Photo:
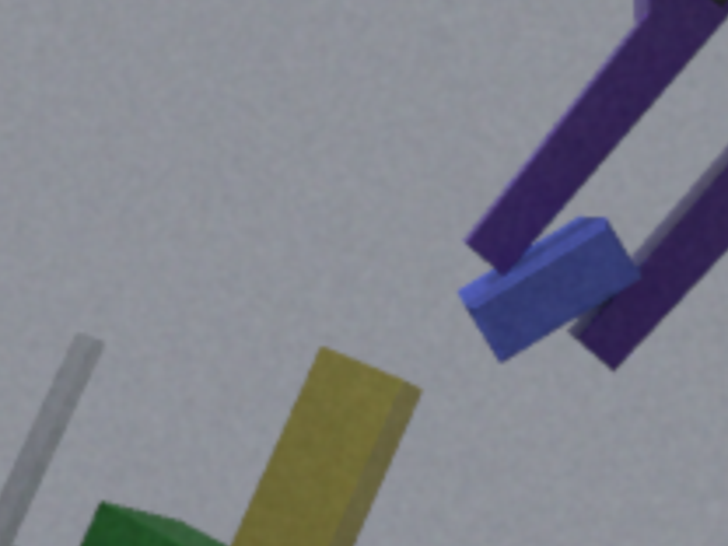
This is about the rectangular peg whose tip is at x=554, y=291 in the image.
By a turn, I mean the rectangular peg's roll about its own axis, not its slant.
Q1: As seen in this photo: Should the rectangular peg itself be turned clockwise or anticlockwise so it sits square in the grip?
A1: anticlockwise
